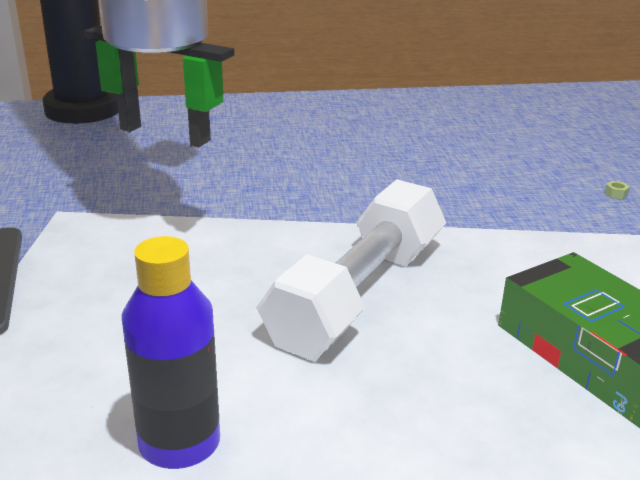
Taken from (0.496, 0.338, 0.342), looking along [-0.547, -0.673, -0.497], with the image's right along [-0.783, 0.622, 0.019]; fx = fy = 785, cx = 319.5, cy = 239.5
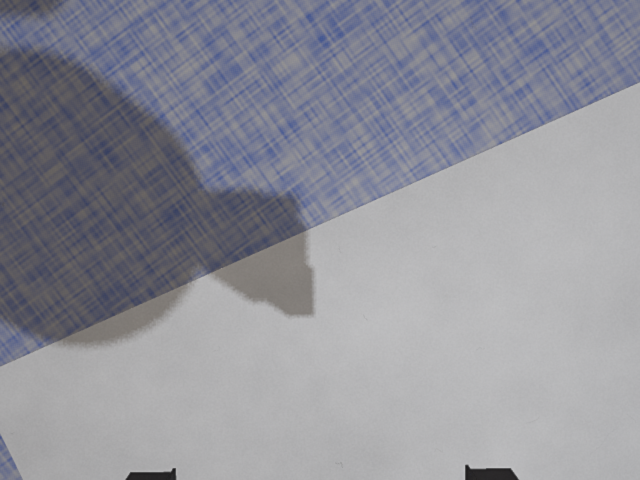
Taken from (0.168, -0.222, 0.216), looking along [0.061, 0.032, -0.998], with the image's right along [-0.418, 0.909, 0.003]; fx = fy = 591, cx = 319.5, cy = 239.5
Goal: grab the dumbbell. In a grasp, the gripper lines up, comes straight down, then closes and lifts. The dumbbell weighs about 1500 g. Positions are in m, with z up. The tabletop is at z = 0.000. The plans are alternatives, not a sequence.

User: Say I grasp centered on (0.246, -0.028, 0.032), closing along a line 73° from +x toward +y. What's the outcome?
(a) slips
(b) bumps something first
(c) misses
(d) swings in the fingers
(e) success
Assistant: a

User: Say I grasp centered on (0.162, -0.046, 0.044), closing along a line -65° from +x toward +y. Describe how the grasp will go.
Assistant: The fingers miss it, and close on air.
